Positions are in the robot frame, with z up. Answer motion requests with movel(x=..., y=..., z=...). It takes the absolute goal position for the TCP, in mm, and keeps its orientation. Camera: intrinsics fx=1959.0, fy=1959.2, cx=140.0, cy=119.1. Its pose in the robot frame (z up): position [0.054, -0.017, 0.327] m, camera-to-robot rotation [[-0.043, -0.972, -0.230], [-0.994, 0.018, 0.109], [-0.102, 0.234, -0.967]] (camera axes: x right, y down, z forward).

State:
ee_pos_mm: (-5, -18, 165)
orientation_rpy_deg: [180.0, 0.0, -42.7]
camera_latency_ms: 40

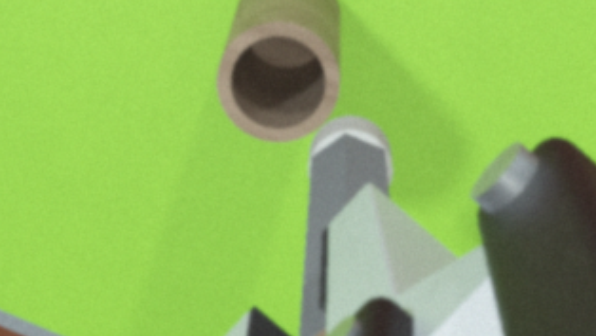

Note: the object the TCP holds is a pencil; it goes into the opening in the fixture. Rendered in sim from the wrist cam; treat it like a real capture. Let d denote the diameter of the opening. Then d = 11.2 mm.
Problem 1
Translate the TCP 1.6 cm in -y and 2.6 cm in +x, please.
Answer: movel(x=21, y=-34, z=165)
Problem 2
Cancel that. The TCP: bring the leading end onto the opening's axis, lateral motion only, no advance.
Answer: movel(x=3, y=-10, z=165)
